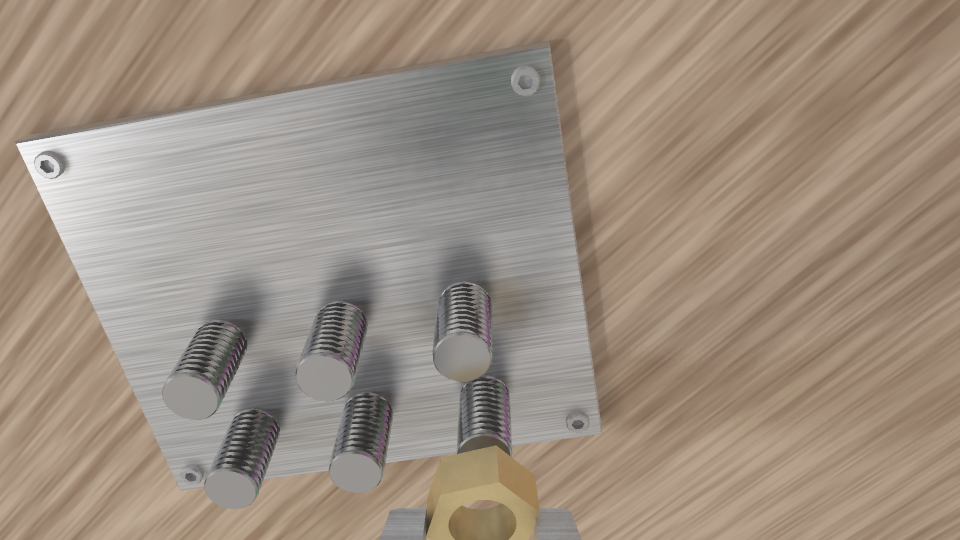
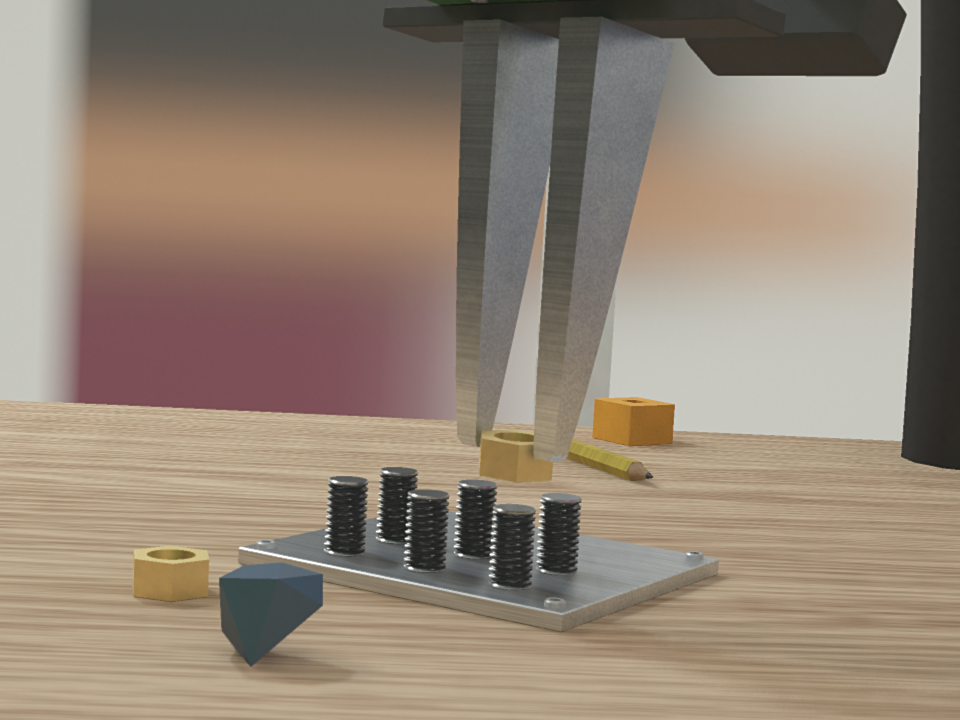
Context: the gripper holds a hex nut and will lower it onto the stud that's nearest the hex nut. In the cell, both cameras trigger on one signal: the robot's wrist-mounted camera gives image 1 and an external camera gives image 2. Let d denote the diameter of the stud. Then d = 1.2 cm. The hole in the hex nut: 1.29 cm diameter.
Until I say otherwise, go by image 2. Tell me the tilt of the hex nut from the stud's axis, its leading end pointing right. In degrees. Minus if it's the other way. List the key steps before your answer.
Leading end at [514, 474]
10 mm back along its center line: [517, 437]
If it were straight, that would be at [516, 437]
The difference has a component of 0.9 px right
At about 3.75 px/mm, that's 0.9 / 3.75 = 0.2 mm
Its back end leans asin(0.2 / 10) = 1° that way, so its leading end points left
Answer: -1
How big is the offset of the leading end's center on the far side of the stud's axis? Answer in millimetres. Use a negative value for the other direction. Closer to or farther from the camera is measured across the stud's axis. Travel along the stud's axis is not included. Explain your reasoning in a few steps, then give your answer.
Image 2: leading end at [514, 474], stud at [514, 507]
Image 1: leading end at [480, 485], stud at [484, 456]
Let g be the gap along the axis, d the offset away from image 2's camera, and s the offset to the right in image 2
s ≈ -0.5 mm
In image 2 it looks 8.8 mm out along the axis: 0.98 g + 0.18 d = 8.8
In image 1 it looks 5.8 mm out along the axis: 0.66 g - 0.57 d - 0.5 s = 5.8
Solving: g = 8.9 mm, d = 0.5 mm
Answer: +0.5
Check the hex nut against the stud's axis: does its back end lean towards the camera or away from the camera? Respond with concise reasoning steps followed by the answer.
If it were straight, the hex nut would be seen about 81° from end-on
It's seen about 78° from end-on
Its back end leans 81 - 78 = 3° towards the camera, so its leading end points away from the camera
Answer: towards
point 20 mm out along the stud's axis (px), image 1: [484, 528]
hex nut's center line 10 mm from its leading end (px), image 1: [482, 524]
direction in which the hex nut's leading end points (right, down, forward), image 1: [-0.04, -0.48, 0.87]
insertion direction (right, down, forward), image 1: [0.01, -0.47, 0.88]
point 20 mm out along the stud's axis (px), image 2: [518, 433]
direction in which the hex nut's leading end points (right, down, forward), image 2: [-0.08, 0.99, 0.14]
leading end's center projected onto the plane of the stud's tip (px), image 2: [512, 507]
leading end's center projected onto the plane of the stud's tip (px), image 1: [480, 456]
